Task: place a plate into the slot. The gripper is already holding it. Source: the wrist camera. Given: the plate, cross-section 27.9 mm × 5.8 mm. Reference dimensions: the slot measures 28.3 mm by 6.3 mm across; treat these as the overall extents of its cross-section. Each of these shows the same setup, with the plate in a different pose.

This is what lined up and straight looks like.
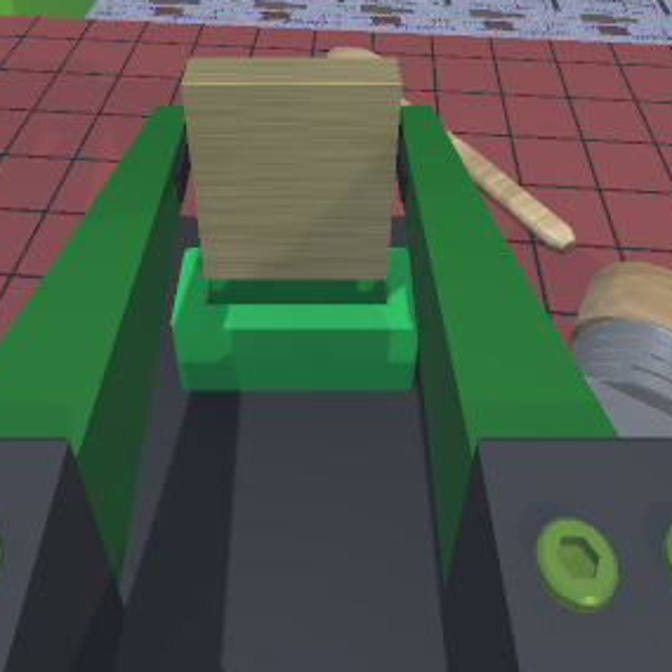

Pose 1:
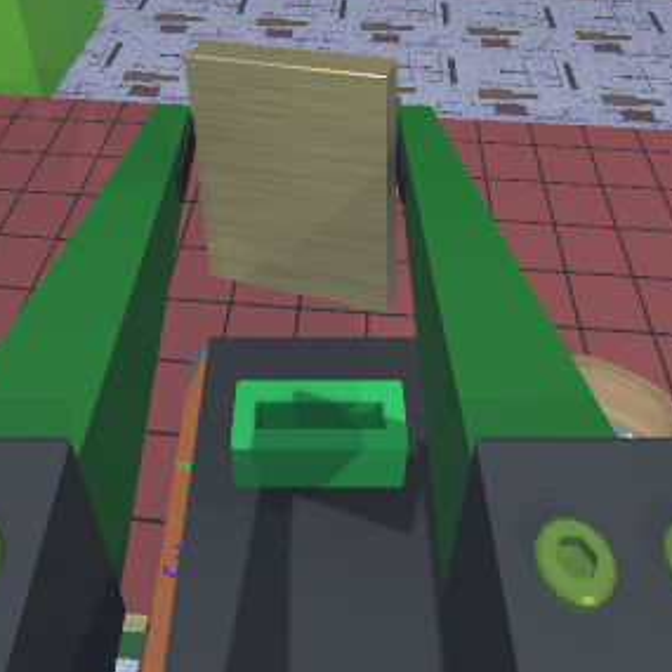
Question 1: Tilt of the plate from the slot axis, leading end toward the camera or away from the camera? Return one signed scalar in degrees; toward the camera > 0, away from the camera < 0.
+10

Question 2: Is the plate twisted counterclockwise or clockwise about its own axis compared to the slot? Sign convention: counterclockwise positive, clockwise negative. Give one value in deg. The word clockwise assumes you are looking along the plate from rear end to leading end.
-19

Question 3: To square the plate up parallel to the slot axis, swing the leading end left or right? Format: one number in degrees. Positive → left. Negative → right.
+2

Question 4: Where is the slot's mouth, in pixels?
[319, 413]

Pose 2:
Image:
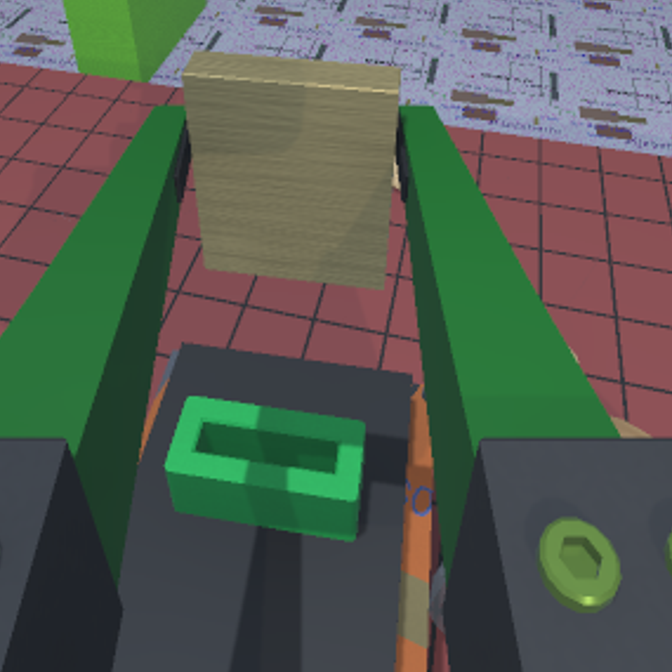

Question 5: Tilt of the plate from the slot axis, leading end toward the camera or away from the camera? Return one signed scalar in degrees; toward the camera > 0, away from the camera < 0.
0

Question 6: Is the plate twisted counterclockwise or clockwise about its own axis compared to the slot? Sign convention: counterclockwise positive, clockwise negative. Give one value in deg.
+1

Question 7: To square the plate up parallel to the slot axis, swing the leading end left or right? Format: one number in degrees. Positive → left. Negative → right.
-1

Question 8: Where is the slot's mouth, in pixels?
[266, 445]

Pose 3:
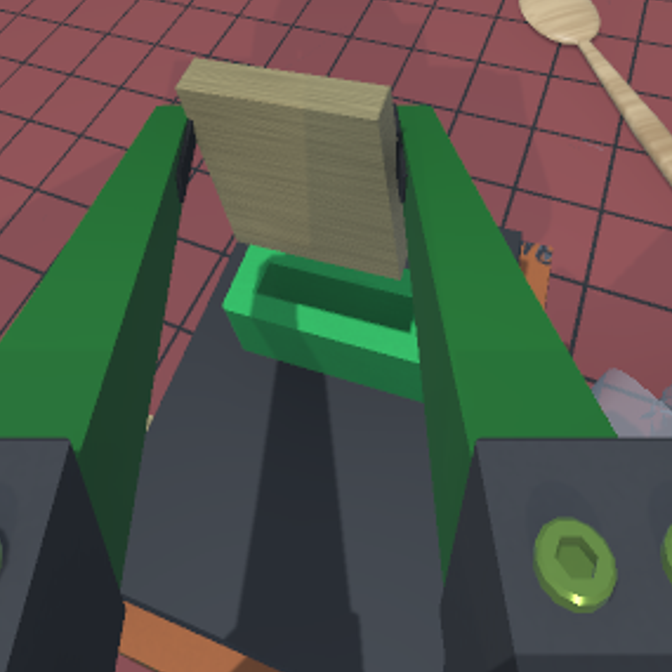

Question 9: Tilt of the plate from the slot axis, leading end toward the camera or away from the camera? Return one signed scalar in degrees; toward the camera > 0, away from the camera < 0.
0

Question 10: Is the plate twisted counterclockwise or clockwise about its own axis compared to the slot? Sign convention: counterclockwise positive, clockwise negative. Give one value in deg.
0

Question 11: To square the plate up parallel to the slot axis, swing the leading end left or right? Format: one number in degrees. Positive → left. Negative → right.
0

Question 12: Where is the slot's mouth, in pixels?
[335, 294]
